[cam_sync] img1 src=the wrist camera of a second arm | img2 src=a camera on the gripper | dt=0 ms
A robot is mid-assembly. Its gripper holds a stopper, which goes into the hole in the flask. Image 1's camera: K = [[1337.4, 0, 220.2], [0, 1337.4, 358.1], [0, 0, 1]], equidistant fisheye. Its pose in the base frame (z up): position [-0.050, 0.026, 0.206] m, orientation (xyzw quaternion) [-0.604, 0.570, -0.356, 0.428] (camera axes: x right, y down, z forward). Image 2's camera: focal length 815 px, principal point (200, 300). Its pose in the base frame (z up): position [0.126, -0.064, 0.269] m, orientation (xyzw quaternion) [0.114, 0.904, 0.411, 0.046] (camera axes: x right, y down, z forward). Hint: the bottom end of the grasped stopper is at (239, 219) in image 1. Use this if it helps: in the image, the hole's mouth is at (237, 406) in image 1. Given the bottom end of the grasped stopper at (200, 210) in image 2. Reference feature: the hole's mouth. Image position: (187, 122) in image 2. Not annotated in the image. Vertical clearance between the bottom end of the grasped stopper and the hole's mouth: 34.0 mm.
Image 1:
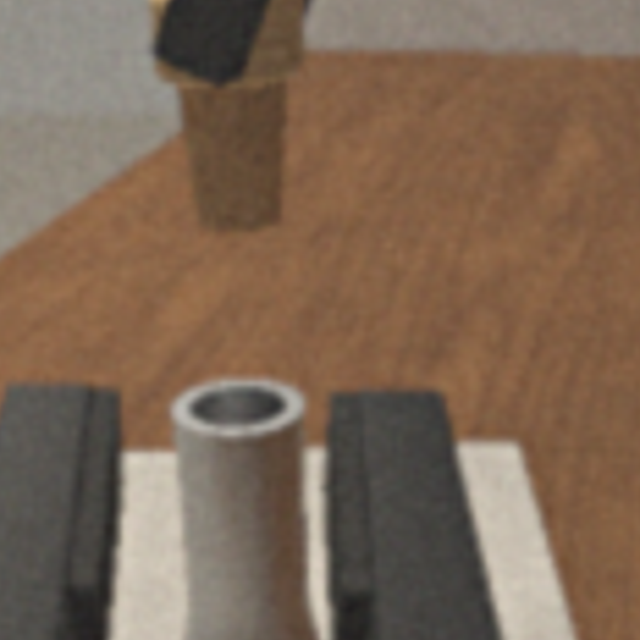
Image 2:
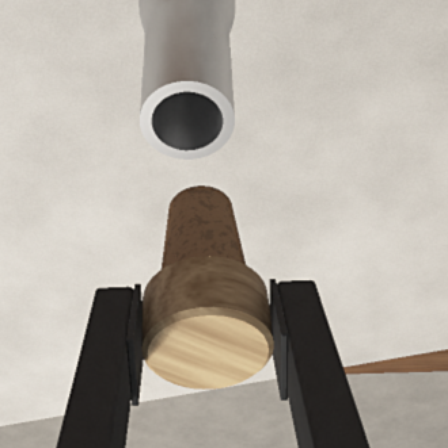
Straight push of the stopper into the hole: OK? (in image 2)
Not yet. Shift the stopper 2.8 mm left and 3.2 mm to the far side. Then push it straight in.
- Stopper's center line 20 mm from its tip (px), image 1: (232, 96)
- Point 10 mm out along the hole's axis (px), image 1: (234, 351)
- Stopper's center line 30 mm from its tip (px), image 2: (206, 322)
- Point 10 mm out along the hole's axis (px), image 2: (187, 148)
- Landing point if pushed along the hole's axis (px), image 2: (199, 110)
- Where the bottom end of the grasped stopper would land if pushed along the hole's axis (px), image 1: (250, 414)

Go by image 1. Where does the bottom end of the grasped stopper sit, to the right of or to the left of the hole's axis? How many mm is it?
Right, 2.1 mm

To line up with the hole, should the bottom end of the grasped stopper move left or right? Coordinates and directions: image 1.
Left

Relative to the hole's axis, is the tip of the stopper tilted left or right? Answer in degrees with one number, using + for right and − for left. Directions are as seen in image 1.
0.3
